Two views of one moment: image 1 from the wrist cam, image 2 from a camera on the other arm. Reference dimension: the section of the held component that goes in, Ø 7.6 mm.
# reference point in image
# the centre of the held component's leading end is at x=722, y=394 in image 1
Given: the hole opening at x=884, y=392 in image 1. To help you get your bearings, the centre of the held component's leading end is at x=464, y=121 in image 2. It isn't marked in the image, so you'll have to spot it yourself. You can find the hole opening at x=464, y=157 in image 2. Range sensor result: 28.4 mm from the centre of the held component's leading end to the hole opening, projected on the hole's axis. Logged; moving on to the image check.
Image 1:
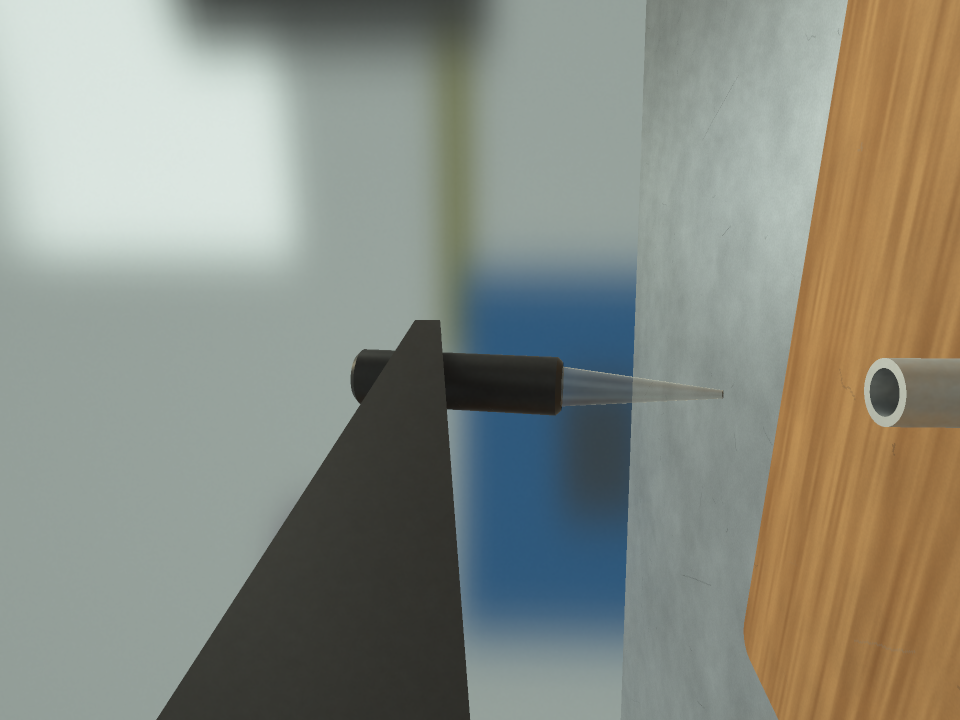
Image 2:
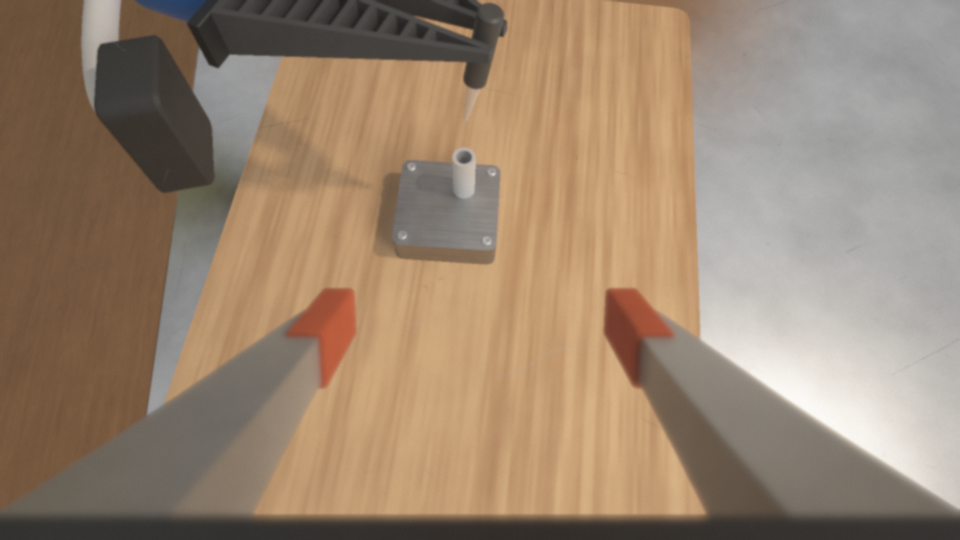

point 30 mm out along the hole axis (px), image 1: x=714, y=390
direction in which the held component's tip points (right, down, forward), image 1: [0.98, 0.04, -0.18]
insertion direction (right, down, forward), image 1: [1.00, 0.01, -0.03]
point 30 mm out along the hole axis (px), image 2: x=464, y=120
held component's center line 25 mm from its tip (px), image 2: x=473, y=87
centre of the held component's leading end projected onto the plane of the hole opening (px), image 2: x=464, y=156
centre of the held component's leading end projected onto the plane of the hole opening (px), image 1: x=882, y=395
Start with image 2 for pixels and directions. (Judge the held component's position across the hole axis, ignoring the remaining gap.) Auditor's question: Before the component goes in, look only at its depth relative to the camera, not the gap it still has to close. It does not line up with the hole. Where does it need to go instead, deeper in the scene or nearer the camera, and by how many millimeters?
Nearer the camera, 1 mm
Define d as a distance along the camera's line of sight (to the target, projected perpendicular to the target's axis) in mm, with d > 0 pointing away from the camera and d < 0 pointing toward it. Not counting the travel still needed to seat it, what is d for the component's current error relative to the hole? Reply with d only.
1
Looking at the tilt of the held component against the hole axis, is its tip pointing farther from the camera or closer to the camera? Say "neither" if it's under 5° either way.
neither
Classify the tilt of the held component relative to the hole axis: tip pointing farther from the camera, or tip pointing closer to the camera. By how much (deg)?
0°
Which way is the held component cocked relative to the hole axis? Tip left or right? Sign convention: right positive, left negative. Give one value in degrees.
-9
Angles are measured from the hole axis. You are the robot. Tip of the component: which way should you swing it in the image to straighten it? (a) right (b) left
a
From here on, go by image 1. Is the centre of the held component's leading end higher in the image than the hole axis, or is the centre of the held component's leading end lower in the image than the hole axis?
lower
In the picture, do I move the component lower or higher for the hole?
Move it higher in the picture.
